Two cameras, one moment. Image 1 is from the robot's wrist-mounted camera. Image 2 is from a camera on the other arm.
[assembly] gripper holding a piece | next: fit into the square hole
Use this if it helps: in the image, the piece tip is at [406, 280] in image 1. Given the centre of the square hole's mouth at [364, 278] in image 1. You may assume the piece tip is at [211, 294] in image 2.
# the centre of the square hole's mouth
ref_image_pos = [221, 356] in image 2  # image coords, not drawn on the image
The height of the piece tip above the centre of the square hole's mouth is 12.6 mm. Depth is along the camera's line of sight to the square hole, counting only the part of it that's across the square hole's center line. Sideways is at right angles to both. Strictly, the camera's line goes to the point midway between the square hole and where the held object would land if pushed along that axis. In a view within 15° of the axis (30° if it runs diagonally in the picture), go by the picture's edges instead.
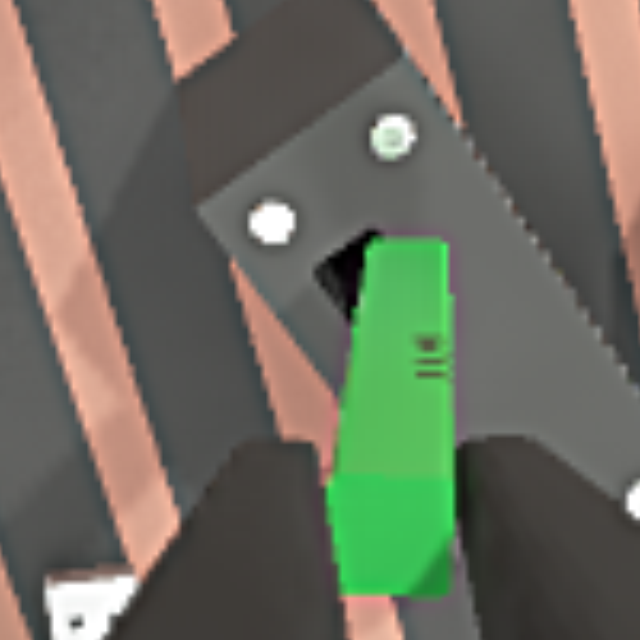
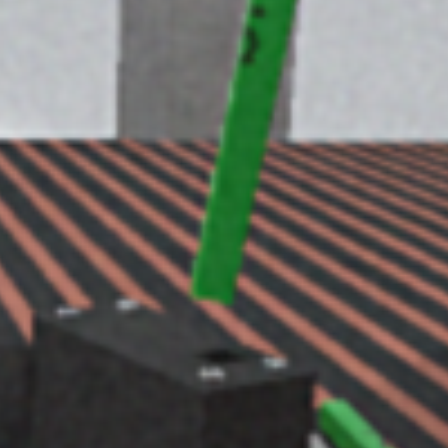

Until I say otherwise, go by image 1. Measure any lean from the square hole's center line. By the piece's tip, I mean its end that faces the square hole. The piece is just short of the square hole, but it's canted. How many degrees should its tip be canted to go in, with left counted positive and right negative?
+5°
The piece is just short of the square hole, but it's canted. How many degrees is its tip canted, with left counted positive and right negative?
-5°
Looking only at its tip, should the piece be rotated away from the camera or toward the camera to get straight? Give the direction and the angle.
Toward the camera, 8°
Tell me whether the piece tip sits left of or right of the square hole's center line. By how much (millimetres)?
3.7 mm right
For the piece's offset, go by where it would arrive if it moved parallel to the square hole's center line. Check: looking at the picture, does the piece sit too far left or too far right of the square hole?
Too far right
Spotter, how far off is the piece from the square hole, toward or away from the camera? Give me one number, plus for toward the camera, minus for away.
+2.2 mm
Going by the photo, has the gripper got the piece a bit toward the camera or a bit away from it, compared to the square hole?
A bit toward the camera, 2.2 mm.
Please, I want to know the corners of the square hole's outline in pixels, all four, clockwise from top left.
[309, 270], [374, 224], [418, 285], [353, 330]
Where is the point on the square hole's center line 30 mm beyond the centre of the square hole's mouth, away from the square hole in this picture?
[400, 375]
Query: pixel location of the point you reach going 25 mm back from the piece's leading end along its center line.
[402, 337]
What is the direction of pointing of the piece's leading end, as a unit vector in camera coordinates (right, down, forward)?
[0.10, -0.31, 0.94]
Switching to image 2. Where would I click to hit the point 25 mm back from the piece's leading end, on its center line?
[239, 160]
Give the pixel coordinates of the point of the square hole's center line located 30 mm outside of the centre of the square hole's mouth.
[230, 195]
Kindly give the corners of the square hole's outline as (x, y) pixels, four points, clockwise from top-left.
[192, 354], [225, 349], [251, 359], [217, 365]
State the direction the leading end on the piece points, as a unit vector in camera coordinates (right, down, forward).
[-0.18, 0.89, 0.41]
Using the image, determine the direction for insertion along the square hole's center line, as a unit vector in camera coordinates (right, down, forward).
[-0.04, 0.94, 0.33]
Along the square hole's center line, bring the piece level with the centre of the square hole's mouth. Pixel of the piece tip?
[208, 361]
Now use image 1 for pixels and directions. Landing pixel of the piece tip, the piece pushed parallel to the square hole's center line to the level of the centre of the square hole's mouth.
[390, 244]
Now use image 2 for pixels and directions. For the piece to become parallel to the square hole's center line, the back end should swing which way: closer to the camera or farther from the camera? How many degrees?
5° farther
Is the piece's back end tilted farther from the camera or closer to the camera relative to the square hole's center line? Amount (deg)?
5° closer
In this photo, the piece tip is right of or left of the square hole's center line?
left
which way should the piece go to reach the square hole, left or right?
right
